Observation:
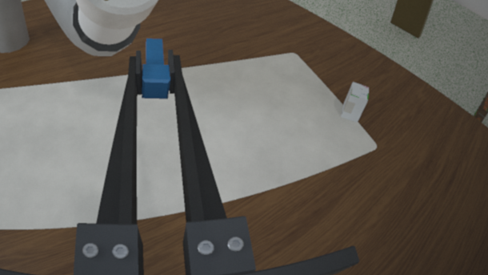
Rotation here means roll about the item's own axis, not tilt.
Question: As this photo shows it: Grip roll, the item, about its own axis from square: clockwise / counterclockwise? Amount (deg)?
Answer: Clockwise, 5°
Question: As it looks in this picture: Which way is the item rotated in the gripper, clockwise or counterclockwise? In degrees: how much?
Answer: Clockwise, 5°
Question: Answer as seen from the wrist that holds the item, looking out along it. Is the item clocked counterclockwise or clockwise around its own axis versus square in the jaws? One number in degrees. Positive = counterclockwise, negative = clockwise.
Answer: -5
